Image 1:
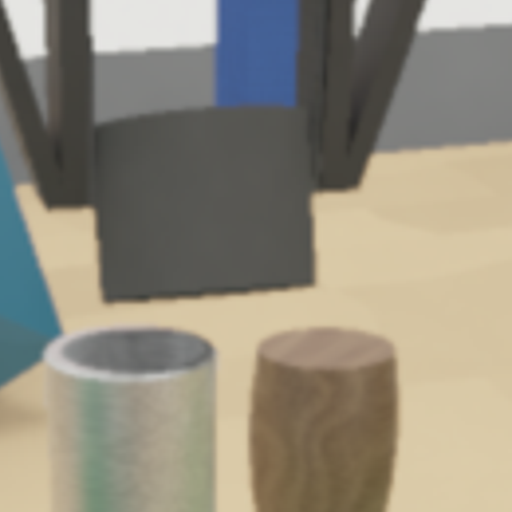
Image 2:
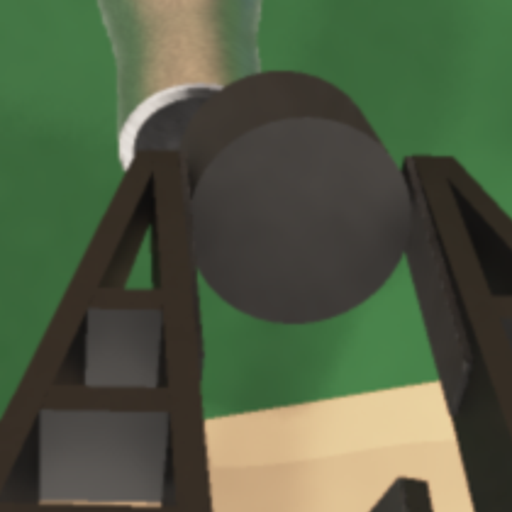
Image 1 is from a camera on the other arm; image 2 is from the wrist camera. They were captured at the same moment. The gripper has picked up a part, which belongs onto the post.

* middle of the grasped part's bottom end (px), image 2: [275, 165]
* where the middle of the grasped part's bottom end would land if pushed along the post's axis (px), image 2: [271, 141]
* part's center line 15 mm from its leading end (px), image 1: [198, 146]
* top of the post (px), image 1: [131, 349]
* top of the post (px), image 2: [196, 149]
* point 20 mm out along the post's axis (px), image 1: [128, 152]
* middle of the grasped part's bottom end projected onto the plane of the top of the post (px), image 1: [208, 339]
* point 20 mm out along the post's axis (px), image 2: [208, 262]
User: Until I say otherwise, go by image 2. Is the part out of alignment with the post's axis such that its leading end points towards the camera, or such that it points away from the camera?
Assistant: away
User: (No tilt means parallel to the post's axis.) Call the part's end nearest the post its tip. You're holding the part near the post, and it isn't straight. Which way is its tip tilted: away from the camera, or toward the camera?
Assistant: away
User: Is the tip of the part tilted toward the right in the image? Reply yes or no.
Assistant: no
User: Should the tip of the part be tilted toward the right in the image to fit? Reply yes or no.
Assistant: yes
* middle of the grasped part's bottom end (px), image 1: [209, 295]
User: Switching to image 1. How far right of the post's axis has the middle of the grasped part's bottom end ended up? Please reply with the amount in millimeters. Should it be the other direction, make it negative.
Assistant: 8
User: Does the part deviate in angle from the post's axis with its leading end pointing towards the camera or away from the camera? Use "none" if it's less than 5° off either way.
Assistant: towards
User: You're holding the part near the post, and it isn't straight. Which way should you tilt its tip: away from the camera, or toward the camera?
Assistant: away
